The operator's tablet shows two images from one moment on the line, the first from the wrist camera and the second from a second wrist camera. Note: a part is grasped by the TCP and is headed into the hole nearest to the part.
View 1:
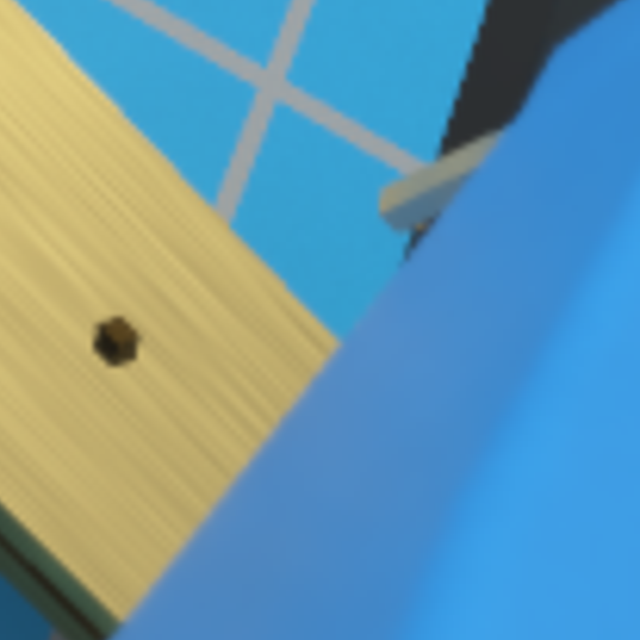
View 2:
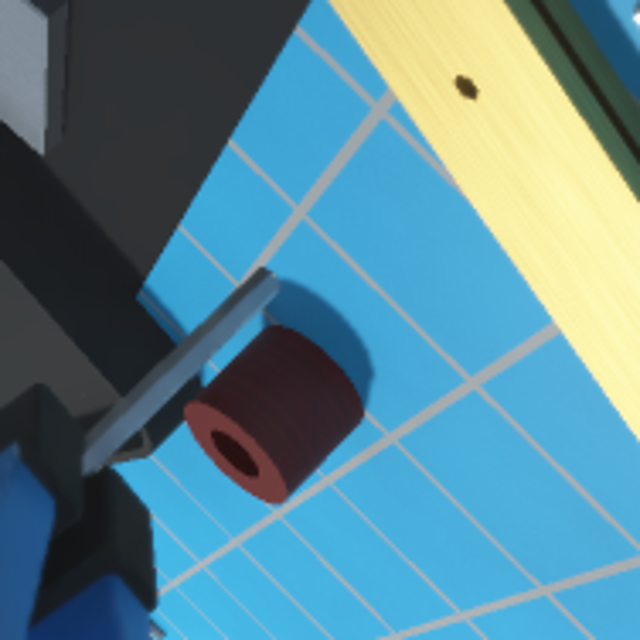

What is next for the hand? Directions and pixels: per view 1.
It's lined up and straight, so slide it straight in.
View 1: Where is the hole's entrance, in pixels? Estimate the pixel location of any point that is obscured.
(116, 341)
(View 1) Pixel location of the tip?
(398, 208)
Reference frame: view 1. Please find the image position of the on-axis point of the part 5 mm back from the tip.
(445, 186)
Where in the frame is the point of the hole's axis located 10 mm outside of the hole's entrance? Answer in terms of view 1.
(192, 305)
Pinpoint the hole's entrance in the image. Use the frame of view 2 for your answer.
(466, 87)
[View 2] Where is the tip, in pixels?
(271, 277)
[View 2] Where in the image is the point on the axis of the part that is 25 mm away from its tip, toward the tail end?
(111, 432)
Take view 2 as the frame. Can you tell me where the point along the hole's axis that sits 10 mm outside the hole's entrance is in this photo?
(411, 140)
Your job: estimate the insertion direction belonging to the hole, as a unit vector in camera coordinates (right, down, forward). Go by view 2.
[0.68, -0.65, 0.32]
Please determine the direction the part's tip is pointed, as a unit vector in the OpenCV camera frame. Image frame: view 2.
[0.69, -0.65, 0.32]
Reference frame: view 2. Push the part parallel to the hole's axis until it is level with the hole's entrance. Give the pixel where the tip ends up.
(466, 87)
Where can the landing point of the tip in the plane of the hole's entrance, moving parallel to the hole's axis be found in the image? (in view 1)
(116, 341)
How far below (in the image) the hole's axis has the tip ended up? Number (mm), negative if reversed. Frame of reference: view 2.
0
